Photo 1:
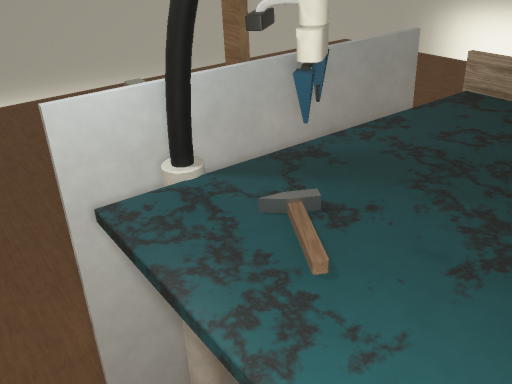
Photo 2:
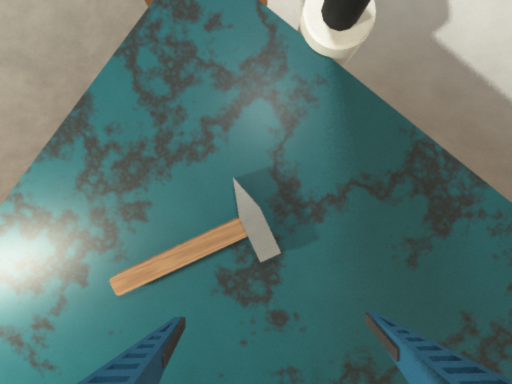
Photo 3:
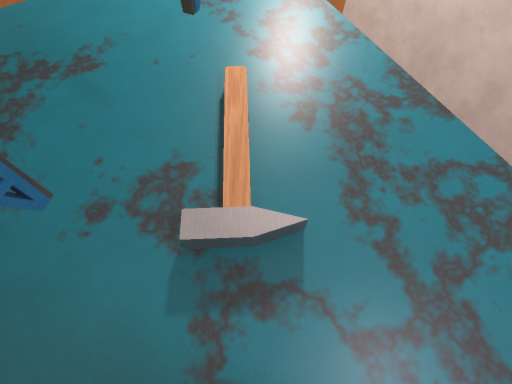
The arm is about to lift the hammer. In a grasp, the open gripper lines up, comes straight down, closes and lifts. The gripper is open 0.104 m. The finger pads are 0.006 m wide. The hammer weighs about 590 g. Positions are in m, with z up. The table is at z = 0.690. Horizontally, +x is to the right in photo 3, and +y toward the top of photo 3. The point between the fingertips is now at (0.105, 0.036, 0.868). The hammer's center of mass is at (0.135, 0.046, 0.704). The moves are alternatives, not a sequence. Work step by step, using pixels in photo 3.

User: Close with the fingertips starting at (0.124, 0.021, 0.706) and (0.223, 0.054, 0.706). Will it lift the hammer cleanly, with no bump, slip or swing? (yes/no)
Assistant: Open fingertips: (219, 242) and (328, 207)
Their height above the table: 0.016 m
Way in: a finger hits the hammer at (216, 234).
Answer: no

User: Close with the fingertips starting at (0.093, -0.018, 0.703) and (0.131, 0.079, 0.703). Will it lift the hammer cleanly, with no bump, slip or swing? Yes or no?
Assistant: Open fingertips: (179, 288) and (230, 184)
Their height above the table: 0.013 m
Way in: a finger hits the hammer at (232, 181).
Answer: No

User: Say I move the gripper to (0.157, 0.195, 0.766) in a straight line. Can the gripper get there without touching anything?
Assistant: Path of the gripper's tip: (130, 87) to (256, 46)
Height above the table: 0.178 m to 0.076 m
Nothing is in the way.
Answer: Yes.
